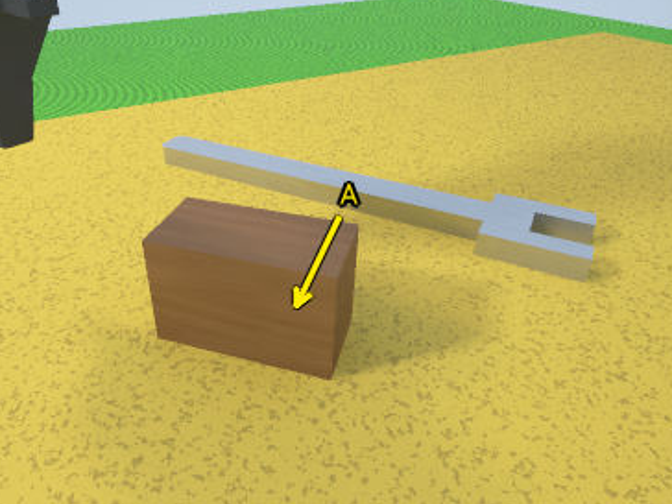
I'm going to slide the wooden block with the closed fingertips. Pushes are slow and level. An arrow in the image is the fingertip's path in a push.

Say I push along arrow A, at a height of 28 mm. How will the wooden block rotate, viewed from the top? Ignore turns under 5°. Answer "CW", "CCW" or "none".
CW
